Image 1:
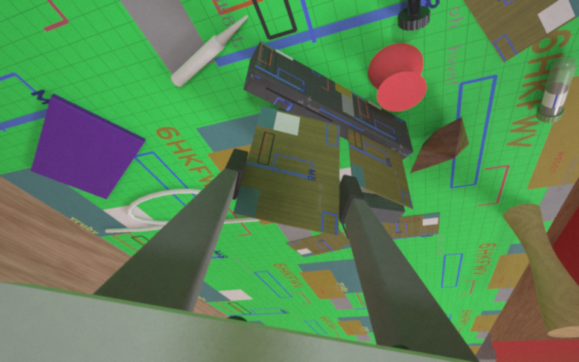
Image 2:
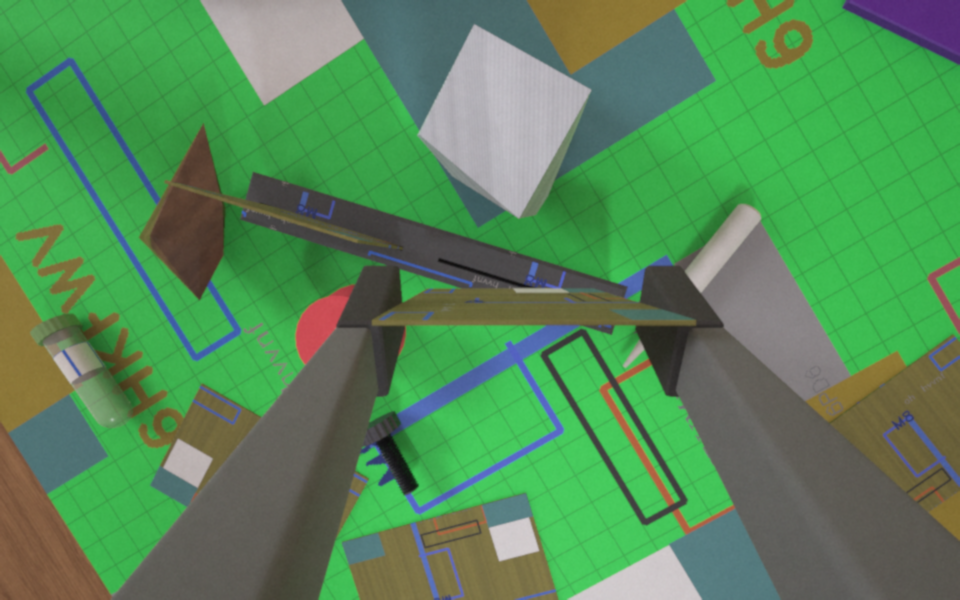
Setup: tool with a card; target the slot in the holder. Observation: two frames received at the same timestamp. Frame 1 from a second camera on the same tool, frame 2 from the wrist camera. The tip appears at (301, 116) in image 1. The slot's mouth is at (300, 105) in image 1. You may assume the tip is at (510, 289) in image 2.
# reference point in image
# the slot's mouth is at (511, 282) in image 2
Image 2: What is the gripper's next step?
Swing the card's tail end 4 degrees left, pivoting on its tip. Turn it 17 degrees clockwise, as seen from its tail end. Shift the card 2 mm up in the image. Then slide it straight in.
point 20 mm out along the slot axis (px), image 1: (300, 124)
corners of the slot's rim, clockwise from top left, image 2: (440, 258), (584, 302), (583, 306), (439, 262)
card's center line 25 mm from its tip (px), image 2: (514, 295)
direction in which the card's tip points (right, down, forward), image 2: [0.00, -0.09, 1.00]
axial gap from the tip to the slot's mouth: 14 mm
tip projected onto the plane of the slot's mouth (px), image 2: (511, 288)
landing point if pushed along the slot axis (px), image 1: (301, 103)

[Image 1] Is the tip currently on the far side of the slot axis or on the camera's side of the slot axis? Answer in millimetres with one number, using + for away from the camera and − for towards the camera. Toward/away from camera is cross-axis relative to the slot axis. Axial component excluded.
-2
